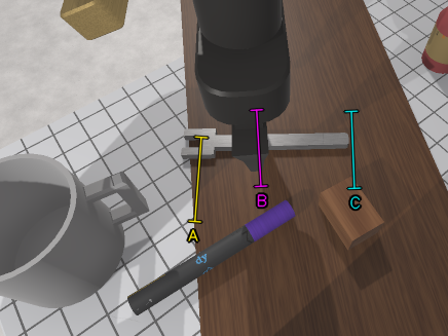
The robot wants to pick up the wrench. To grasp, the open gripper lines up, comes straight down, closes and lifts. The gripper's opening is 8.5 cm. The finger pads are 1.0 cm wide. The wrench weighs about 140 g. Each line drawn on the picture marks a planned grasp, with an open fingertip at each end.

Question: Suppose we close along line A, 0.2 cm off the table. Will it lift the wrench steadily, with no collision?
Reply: No
